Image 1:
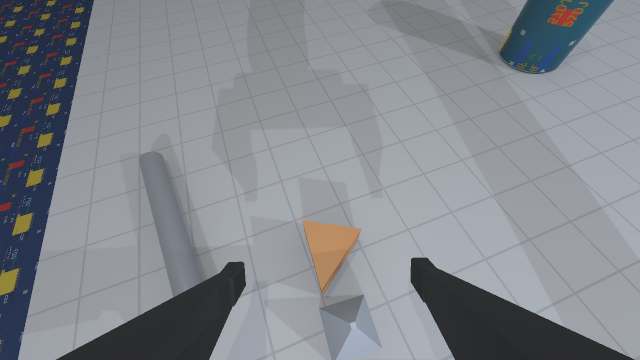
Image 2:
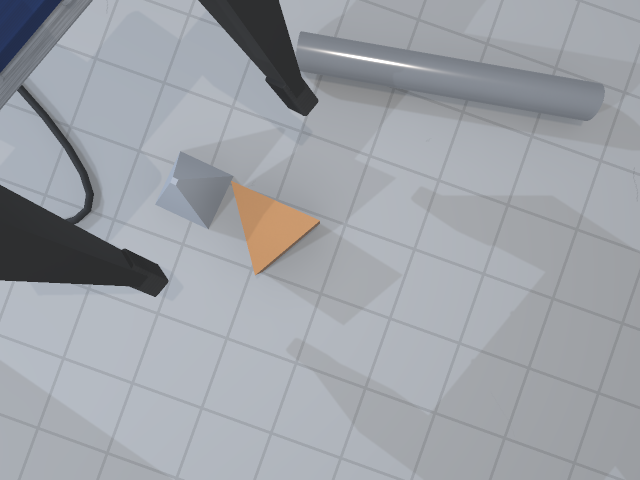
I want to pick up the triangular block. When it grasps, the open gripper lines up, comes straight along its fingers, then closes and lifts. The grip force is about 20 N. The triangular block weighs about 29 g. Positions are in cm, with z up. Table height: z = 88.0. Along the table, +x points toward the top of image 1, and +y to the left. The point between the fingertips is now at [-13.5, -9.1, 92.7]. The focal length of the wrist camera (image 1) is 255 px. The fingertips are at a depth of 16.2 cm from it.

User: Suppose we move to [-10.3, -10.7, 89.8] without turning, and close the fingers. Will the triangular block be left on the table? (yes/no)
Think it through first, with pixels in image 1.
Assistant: Open fingertips: [281, 240] and [414, 237]
Their height above the table: 1.8 cm
Way in: clear.
The fingers overlap it by 2.0 cm from their tips.
Width at the pads: 4.2 cm
Once gripped, the pads press on it head-on.
Weight: about 29 g
Center of mass: [328, 250]
The pads can hold that.
Answer: no
